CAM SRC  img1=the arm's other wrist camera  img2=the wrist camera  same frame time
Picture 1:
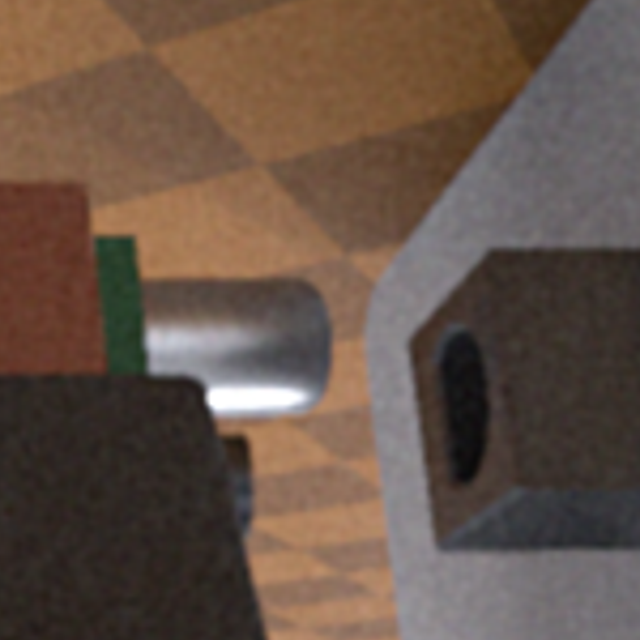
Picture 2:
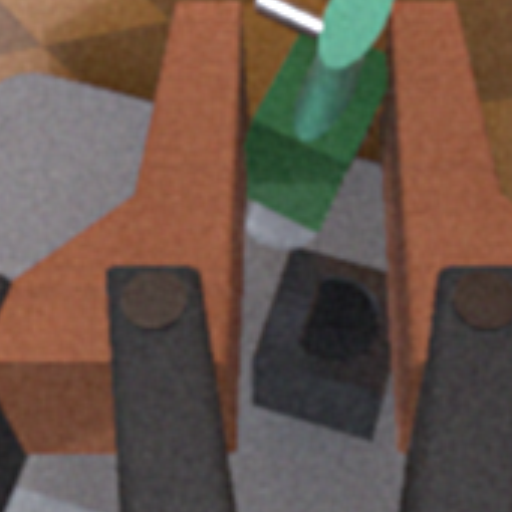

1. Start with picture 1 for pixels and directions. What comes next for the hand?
Swing the gripped object's rear end 10.2° away from the camera, pivoting on its tip. Turn it 6.8° counterclockwise, as seen from its rear end. Shift the gripped object 4.0 mm down in the image and 10.8 mm toward the camera. Then push it straight in.
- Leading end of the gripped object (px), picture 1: (303, 345)
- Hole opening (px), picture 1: (457, 406)
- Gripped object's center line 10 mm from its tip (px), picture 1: (165, 347)
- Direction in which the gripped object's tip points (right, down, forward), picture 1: [0.98, -0.02, 0.21]
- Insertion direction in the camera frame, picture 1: [1.00, -0.01, 0.04]
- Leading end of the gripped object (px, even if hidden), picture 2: (281, 211)
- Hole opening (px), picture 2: (335, 317)
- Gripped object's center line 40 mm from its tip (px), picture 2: (353, 21)
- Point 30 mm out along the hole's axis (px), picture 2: (354, 175)
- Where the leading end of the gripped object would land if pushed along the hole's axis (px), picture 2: (280, 239)
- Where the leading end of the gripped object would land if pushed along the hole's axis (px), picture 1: (397, 344)
